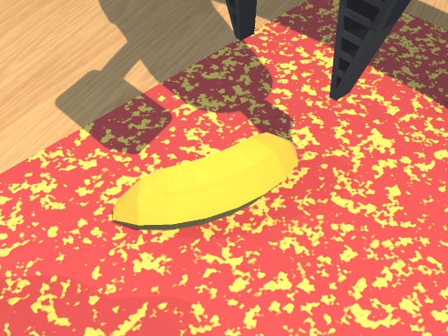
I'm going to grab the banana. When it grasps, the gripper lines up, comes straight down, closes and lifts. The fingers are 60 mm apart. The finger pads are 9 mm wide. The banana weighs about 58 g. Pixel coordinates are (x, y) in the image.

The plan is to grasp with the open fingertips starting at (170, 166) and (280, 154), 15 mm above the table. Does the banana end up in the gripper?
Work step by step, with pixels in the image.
Way in: a finger hits the banana at (283, 145).
Answer: No
